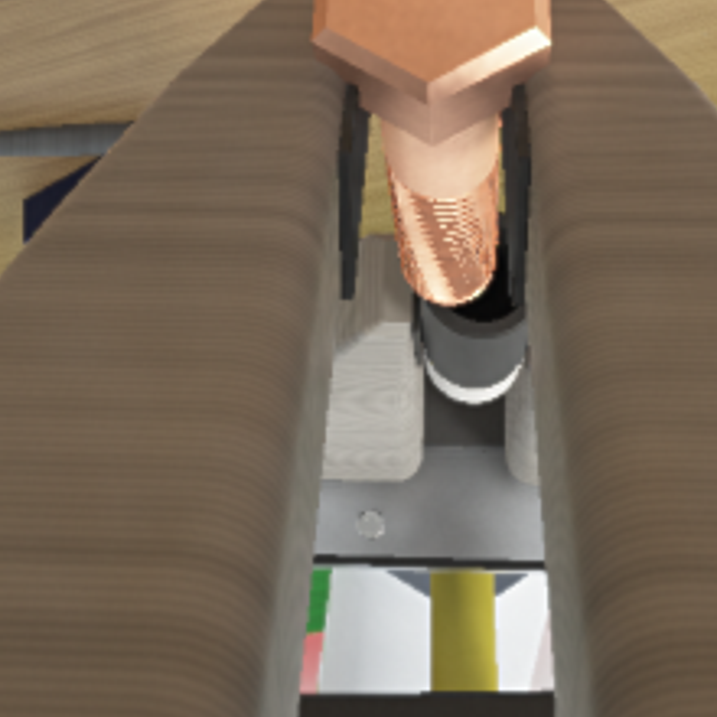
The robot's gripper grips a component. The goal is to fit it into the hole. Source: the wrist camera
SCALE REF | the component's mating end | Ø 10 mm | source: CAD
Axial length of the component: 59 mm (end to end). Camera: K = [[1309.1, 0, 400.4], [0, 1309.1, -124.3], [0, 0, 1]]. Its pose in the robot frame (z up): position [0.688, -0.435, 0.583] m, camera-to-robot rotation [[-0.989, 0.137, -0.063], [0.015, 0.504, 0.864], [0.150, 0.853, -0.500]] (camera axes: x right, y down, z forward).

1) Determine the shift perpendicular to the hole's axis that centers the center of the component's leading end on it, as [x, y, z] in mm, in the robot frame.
[-3.5, 0.0, 1.2]
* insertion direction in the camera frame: [0.03, 0.48, 0.87]
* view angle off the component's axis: 18 degrees

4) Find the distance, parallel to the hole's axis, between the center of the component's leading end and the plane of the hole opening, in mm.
Hard to tell when looking along the axis: about 0 to 15 mm. A look from the side would help.

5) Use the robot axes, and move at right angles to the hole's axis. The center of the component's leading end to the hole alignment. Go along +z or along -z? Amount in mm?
1.2 mm +z
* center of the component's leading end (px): [448, 258]
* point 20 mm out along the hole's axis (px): [488, 223]

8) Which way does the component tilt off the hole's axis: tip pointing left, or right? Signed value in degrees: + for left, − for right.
-1

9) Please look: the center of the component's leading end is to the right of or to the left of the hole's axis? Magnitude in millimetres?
3.6 mm left

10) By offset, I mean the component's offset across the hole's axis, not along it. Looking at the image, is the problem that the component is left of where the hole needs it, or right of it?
It's left of it.
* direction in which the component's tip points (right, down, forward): [0.05, 0.56, 0.83]
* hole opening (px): [482, 271]

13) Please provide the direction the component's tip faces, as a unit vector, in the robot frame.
[-0.02, 1.00, 0.07]

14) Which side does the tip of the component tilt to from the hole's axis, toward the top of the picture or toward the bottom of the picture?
down
